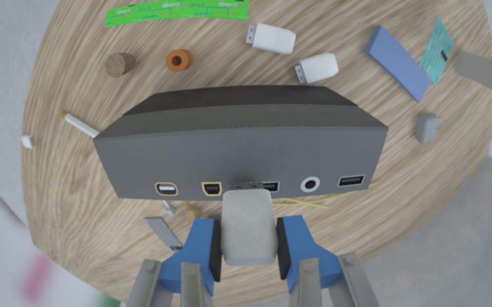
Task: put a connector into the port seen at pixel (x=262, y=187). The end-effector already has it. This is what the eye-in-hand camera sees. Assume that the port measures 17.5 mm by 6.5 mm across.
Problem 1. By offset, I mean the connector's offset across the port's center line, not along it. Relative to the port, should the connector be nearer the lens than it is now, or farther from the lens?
Farther

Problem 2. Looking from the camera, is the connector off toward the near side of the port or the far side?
Near side

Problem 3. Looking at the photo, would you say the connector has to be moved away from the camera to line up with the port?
Yes

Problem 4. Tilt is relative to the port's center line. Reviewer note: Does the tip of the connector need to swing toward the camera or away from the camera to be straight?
The tip needs to swing 5.5° away from the camera.

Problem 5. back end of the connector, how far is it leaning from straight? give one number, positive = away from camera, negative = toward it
+5.5°

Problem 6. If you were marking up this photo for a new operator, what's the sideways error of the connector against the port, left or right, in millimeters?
Left, 8.5 mm

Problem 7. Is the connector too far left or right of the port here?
left
